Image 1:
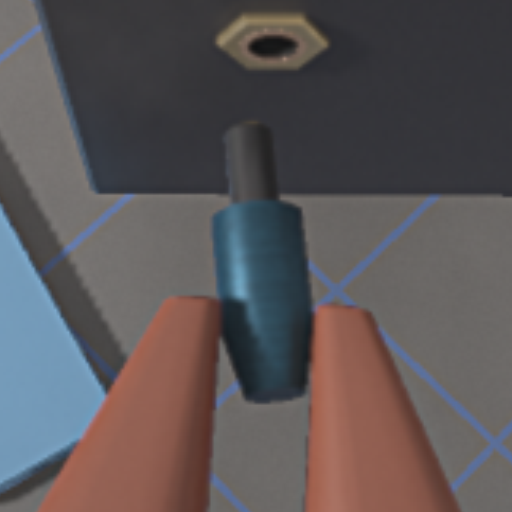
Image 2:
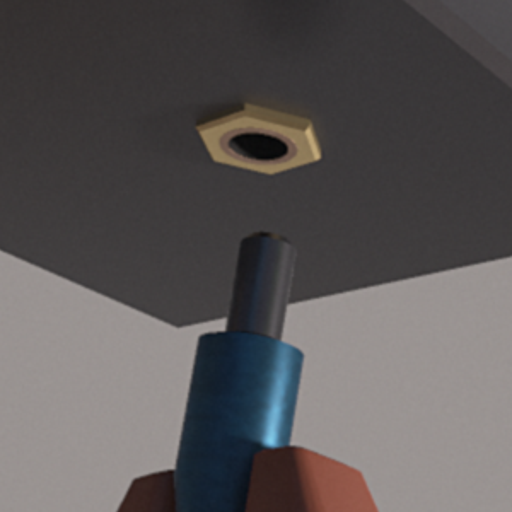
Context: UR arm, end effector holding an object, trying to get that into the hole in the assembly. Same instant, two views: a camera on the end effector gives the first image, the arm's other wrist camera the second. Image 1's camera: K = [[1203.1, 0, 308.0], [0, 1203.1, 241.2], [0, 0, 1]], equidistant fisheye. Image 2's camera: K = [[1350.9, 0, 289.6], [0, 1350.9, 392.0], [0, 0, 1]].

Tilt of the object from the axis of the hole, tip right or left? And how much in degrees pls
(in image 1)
Left, 5 degrees
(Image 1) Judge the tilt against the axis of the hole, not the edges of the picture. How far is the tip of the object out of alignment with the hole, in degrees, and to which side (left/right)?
5 degrees, left
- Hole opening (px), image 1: [273, 46]
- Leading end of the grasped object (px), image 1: [247, 128]
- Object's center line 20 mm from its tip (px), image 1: [264, 294]
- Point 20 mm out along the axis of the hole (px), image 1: [273, 204]
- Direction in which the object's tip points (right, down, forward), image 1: [-0.11, -0.93, 0.34]
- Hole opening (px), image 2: [258, 146]
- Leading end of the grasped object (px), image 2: [269, 238]
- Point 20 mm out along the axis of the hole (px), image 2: [237, 334]
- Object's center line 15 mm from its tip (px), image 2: [244, 388]
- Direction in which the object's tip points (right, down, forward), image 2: [0.16, -0.96, 0.22]
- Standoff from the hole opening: 1.07 cm
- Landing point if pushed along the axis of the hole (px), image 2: [280, 139]
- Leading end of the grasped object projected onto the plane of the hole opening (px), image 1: [248, 46]
